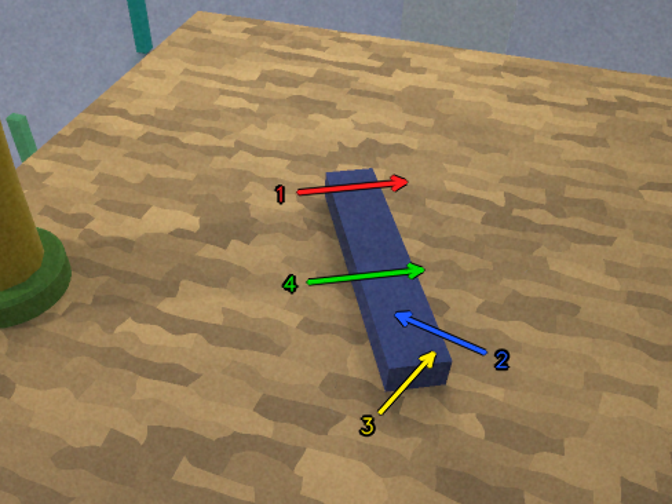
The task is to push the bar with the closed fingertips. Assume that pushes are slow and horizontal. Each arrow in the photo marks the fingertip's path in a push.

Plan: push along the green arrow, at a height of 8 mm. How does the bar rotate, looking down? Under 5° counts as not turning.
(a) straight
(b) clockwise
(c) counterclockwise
c
